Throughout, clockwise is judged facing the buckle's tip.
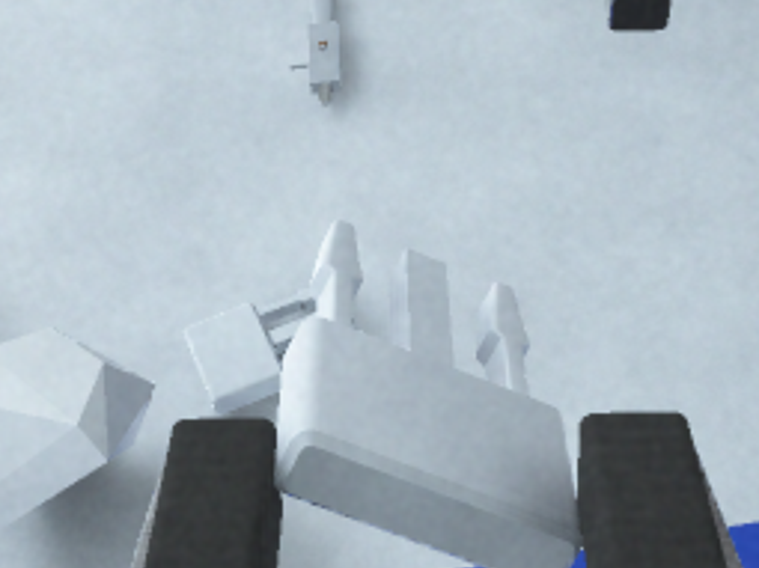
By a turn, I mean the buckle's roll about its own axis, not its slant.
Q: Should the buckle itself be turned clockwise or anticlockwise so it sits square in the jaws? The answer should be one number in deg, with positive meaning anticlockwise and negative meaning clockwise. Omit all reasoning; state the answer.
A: -26
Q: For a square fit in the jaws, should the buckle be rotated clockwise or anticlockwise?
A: Clockwise
